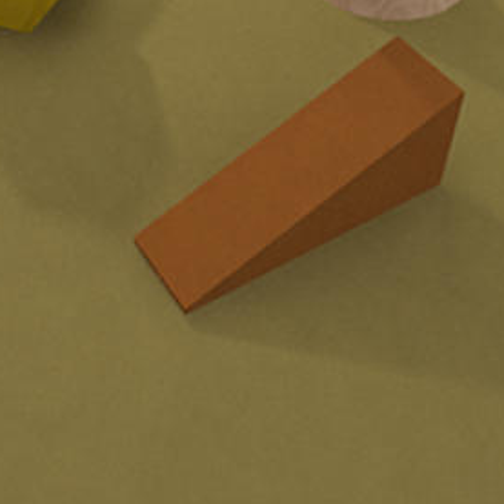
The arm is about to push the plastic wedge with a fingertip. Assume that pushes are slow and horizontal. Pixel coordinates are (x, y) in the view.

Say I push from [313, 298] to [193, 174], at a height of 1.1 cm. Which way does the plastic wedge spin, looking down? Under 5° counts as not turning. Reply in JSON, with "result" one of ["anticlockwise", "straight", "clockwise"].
{"result": "clockwise"}
